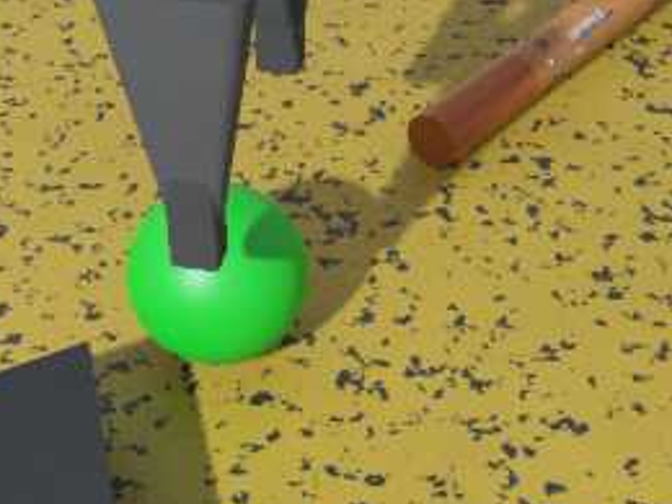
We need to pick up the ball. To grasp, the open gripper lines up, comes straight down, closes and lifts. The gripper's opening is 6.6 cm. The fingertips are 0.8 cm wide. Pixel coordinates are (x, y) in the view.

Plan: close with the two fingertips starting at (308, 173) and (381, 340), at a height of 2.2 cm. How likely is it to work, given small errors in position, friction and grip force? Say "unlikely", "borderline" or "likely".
unlikely
